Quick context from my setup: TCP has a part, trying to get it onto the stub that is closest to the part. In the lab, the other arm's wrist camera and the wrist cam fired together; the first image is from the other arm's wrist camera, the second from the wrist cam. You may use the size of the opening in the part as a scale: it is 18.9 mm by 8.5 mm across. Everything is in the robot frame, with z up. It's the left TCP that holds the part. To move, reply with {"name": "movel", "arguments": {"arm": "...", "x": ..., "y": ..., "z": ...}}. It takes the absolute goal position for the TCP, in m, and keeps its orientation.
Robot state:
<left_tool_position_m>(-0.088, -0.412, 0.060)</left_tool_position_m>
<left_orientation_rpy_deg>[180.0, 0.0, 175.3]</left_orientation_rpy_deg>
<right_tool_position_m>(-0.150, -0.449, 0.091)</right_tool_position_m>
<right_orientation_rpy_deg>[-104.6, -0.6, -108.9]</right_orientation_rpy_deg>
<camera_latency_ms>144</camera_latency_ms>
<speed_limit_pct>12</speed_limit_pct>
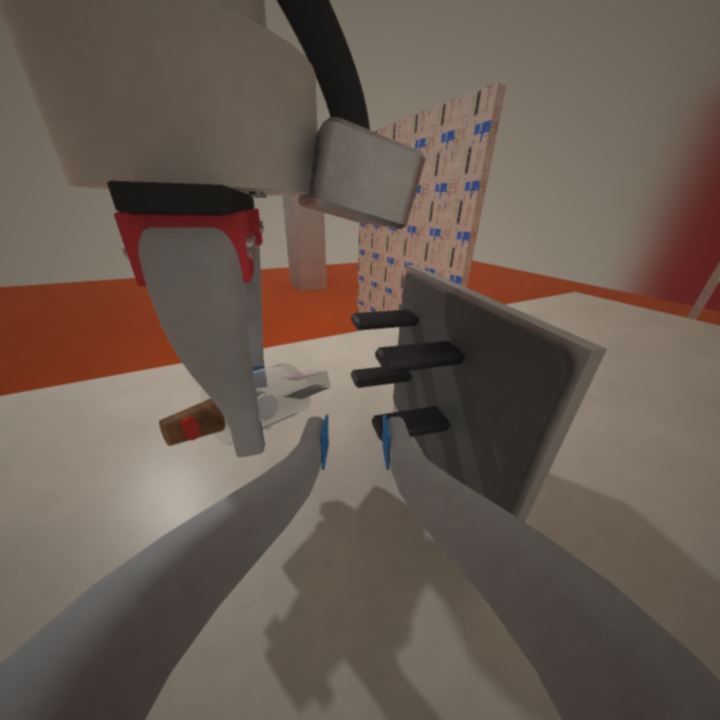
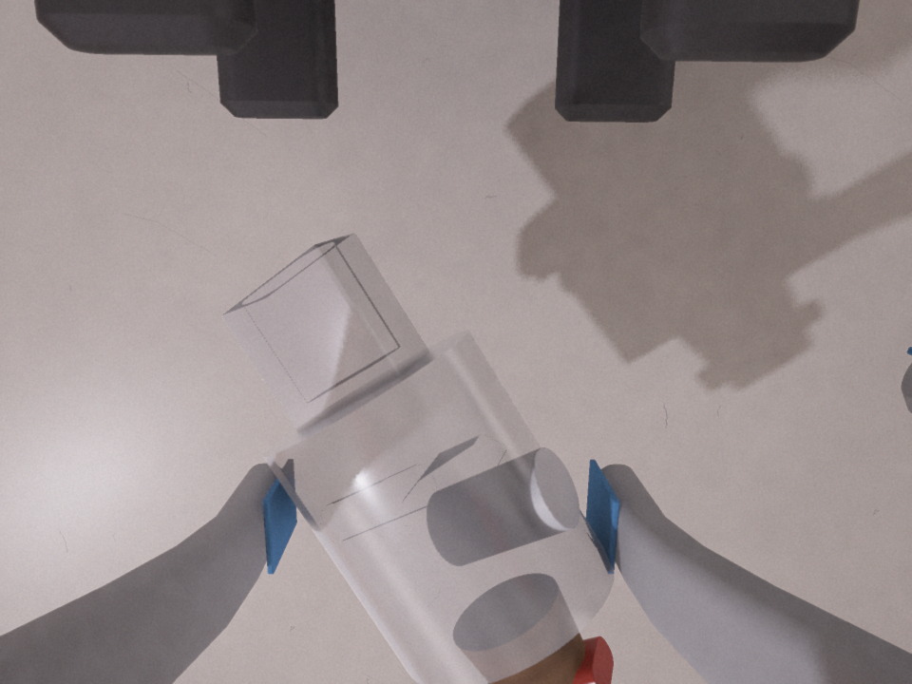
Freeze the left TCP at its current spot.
{"name": "movel", "arguments": {"arm": "left", "x": -0.088, "y": -0.412, "z": 0.060}}
